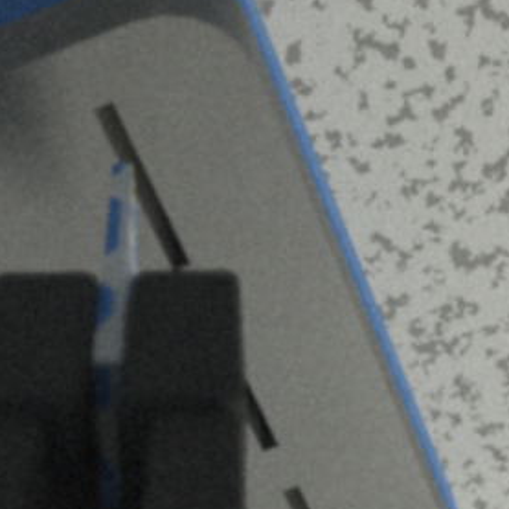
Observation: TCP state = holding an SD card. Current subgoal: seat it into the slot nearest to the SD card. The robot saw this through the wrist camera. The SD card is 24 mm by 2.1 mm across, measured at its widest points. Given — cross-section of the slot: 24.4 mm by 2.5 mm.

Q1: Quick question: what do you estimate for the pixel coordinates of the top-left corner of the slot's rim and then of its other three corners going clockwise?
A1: [93, 109], [112, 101], [191, 264], [173, 271]

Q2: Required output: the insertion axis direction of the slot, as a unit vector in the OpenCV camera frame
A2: [-0.06, -0.39, 0.92]

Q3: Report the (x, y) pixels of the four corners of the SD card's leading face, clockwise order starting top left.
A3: [112, 162], [133, 162], [140, 348], [121, 348]

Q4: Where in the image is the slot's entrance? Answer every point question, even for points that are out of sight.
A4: [144, 189]

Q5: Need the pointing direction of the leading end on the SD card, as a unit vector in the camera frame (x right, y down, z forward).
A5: [-0.08, -0.42, 0.91]

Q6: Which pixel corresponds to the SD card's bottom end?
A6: [127, 259]

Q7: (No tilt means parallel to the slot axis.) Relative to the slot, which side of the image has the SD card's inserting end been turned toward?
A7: Left

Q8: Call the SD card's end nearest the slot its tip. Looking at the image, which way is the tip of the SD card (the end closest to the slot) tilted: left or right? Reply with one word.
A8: left

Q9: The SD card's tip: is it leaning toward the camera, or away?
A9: toward

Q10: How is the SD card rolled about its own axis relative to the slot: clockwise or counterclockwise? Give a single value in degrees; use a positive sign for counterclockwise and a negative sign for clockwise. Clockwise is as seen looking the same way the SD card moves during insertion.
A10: -22

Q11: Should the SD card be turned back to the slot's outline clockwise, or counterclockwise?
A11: counterclockwise

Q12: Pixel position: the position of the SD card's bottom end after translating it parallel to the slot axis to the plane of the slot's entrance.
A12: [134, 194]

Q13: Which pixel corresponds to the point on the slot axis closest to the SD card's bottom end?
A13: [138, 254]

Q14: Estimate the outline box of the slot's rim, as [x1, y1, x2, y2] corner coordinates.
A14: [93, 101, 191, 271]

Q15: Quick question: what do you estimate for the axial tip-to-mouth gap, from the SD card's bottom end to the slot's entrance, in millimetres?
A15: 15.3

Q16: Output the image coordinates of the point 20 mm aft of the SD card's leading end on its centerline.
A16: [120, 381]

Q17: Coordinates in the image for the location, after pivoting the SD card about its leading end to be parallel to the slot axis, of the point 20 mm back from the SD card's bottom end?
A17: [114, 375]

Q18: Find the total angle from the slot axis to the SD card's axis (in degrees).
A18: 2
